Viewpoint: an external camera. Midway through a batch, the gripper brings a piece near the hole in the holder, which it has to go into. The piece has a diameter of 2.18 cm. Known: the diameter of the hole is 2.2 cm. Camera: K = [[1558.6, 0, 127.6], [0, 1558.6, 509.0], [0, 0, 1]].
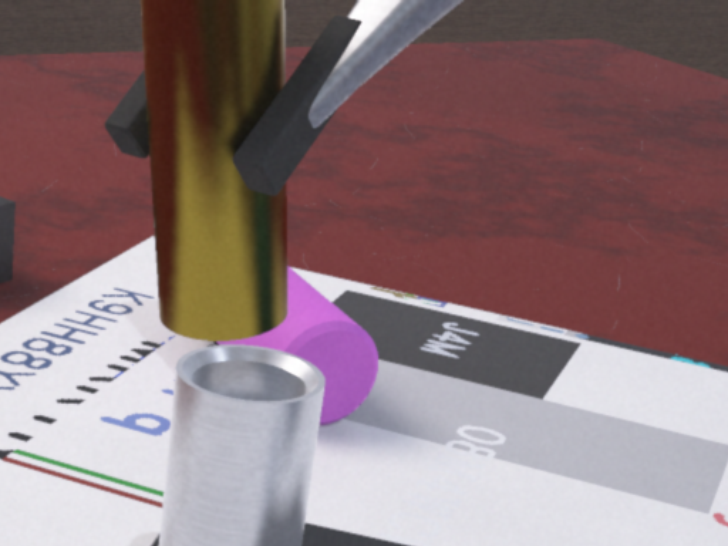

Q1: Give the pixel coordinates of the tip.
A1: [223, 312]
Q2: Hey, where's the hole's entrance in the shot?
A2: [250, 373]
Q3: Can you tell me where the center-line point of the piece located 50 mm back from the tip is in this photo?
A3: [212, 13]
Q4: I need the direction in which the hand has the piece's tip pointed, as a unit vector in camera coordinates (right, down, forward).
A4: [0.07, 0.84, 0.54]
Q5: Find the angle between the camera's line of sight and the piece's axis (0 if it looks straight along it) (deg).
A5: 64°
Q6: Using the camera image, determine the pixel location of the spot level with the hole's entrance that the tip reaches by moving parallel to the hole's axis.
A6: [211, 426]
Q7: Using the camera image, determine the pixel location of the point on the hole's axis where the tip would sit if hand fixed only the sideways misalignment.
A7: [263, 266]
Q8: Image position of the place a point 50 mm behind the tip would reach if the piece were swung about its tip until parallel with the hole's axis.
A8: [256, 7]
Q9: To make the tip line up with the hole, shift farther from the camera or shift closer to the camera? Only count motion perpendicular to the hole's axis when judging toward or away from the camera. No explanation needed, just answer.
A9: farther
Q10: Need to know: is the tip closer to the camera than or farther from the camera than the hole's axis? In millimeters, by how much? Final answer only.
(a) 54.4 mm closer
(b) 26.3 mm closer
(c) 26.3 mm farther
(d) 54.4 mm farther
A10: b
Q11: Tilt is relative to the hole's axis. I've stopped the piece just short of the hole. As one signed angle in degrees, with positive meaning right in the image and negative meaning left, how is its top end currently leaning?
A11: -7°
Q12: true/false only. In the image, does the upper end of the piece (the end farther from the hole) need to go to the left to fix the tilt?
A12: false
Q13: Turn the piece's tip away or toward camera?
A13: toward
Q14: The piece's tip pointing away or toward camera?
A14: away
